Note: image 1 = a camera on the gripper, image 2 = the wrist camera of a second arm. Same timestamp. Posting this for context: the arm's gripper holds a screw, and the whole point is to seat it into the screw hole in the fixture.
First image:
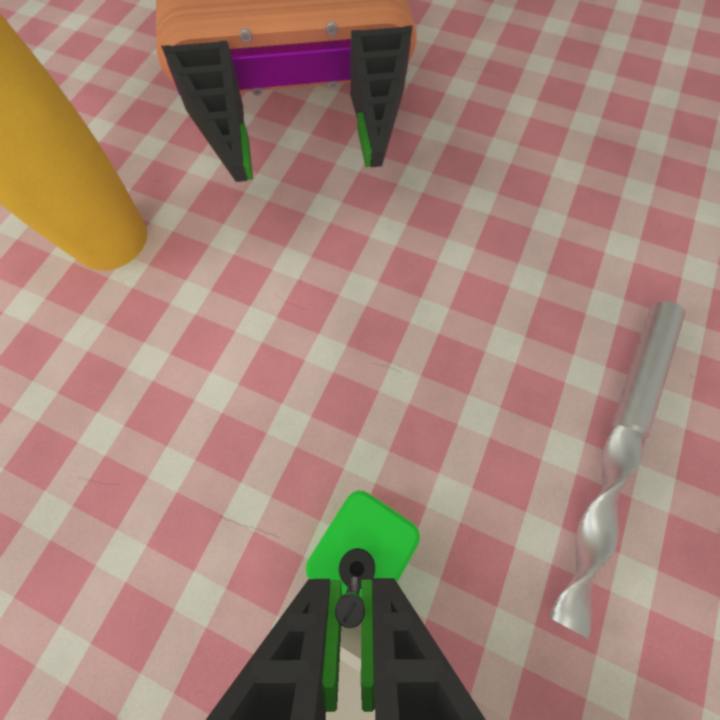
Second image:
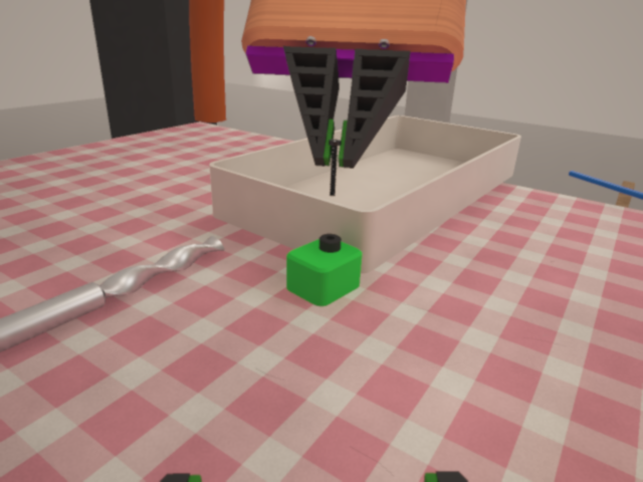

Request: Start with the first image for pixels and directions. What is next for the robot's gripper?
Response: Swing the screw's rear end 5 degrees up in the image, pivoting on its leading end. Move the screw 1.5 mm up in the image. Then slide it straight in.
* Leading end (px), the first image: (354, 583)
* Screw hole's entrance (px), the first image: (356, 569)
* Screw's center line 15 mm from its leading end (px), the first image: (352, 598)
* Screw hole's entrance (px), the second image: (330, 237)
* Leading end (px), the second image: (332, 195)
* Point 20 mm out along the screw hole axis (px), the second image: (332, 198)
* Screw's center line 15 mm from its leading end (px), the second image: (333, 163)
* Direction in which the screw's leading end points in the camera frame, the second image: [-0.04, 0.94, 0.35]
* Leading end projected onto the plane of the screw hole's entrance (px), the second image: (330, 236)
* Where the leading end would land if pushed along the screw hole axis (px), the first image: (357, 575)
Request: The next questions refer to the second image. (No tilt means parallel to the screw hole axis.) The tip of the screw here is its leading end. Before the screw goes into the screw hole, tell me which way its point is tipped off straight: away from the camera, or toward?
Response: Toward
